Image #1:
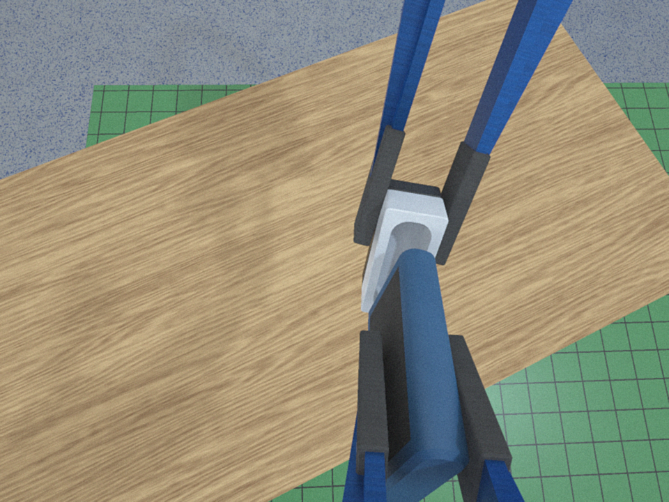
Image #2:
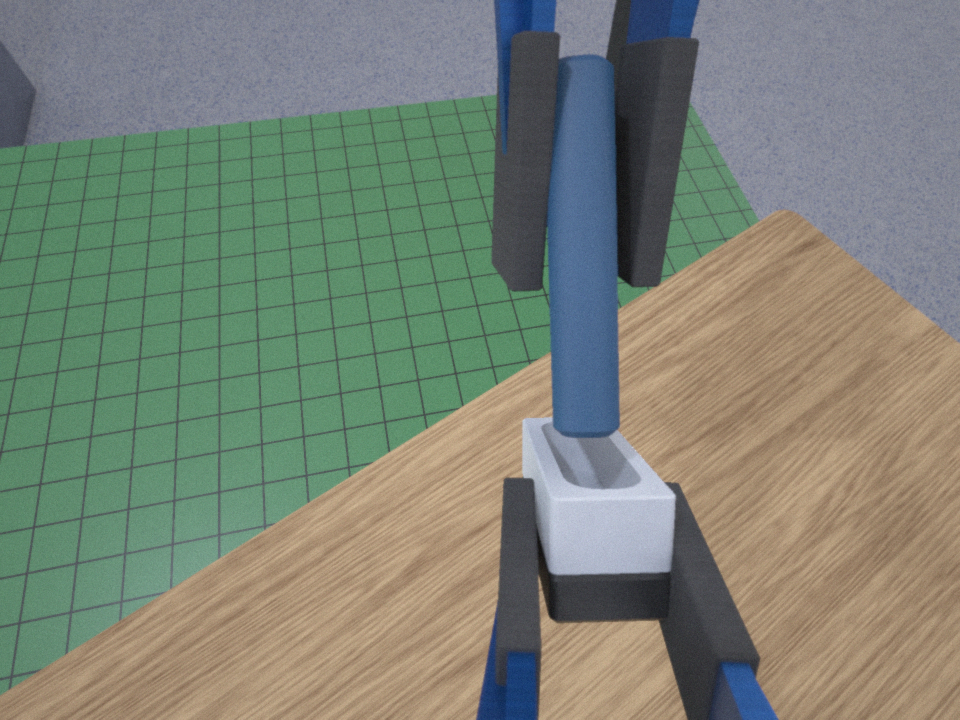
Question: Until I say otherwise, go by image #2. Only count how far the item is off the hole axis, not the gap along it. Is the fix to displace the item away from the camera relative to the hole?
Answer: No
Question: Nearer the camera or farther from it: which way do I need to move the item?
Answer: Nearer the camera.
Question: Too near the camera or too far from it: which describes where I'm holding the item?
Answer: Too far from it.
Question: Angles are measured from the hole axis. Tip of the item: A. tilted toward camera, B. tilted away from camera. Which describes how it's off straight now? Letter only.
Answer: A
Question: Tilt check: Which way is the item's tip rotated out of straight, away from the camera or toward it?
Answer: The tip is rotated 5° toward the camera.
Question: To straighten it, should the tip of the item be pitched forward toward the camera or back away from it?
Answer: The tip should be pitched back away from the camera.
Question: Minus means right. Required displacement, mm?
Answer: -1 mm
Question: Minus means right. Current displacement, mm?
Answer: 1 mm
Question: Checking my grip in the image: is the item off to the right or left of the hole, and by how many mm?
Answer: Left, 1 mm
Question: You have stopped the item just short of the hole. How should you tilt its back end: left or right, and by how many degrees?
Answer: Right, 2°
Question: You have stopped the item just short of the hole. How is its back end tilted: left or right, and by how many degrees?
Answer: Left, 2°
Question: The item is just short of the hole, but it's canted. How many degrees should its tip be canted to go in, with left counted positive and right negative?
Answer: +2°
